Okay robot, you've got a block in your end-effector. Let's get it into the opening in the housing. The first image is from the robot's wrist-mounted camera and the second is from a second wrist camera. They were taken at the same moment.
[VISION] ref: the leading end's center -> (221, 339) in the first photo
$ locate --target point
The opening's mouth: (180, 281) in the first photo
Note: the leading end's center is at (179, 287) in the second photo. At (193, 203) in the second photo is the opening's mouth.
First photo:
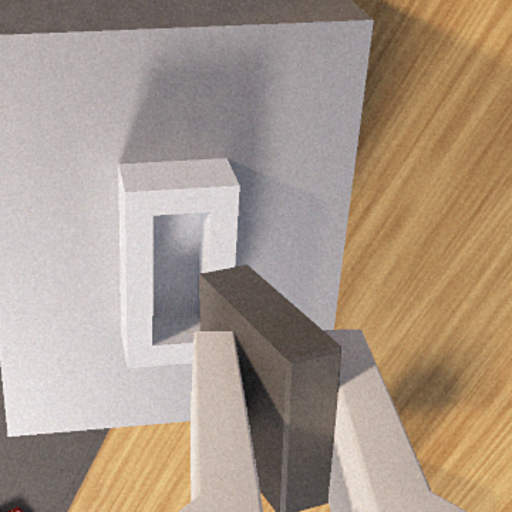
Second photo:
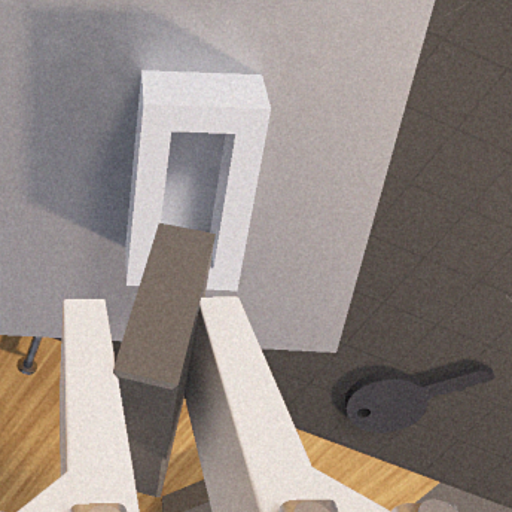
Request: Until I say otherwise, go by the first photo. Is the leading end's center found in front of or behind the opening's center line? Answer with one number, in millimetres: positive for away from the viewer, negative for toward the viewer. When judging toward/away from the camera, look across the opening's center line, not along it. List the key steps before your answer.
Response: The first photo: leading end at (221, 339), opening at (180, 281)
The second photo: leading end at (179, 287), opening at (193, 203)
Let g be the gap along the axis, d the offset away from the first photo's camera, and s the offset to the right in the first photo
s ≈ 4.2 mm
In the first photo it looks 12.5 mm out along the axis: 0.56 g + 0.83 d - 0.02 s = 12.5
In the second photo it looks 14.2 mm out along the axis: 0.59 g - 0.81 d + 0.06 s = 14.2
Solving: g = 23.1 mm, d = -0.4 mm
Answer: -0.4
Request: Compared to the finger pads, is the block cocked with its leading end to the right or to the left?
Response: Left
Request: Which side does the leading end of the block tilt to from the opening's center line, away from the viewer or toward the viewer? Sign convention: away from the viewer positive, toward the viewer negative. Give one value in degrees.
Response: 3
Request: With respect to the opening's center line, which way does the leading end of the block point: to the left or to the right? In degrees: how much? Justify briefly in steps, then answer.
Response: Leading end at (221, 339)
30 mm back along its center line: (301, 425)
If it were straight, that would be at (258, 450)
The difference has a component of 48.5 px to the right
At about 6.32 px/mm, that's 48.5 / 6.32 = 7.7 mm
Its rear end leans asin(7.7 / 30) = 15° that way, so its leading end points to the left
Answer: Left, 15 deg
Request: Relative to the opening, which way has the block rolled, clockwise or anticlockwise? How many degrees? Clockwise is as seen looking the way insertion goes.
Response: 0 deg
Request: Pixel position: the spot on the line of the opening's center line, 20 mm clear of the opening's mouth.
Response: (197, 338)
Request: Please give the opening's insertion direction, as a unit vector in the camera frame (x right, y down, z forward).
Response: [-0.12, -0.53, 0.84]
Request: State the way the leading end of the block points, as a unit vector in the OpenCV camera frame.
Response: [-0.35, -0.39, 0.85]
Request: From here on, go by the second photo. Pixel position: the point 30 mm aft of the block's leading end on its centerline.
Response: (142, 423)
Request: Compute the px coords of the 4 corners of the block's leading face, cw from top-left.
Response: (163, 223), (212, 233), (193, 344), (149, 334)
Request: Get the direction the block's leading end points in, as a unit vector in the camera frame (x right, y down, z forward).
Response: [0.31, -0.67, 0.68]
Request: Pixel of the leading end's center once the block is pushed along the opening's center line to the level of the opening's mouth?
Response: (172, 209)
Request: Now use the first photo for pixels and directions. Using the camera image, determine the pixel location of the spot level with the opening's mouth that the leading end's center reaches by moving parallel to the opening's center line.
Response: (199, 273)
